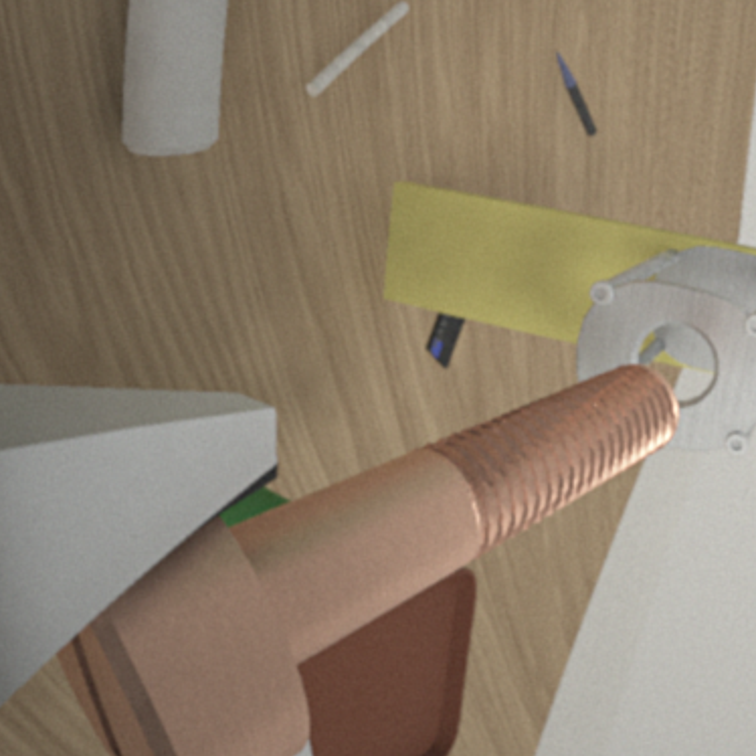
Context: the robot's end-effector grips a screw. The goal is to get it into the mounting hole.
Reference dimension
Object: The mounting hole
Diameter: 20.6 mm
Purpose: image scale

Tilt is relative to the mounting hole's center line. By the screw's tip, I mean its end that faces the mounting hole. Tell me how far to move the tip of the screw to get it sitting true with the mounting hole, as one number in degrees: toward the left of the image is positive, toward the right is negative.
17°

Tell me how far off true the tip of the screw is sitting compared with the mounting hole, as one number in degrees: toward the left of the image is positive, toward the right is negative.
-17°

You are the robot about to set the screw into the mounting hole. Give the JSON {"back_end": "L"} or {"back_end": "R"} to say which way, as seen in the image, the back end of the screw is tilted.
{"back_end": "L"}

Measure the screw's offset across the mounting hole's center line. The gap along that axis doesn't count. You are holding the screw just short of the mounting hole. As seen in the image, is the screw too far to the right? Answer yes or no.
Yes
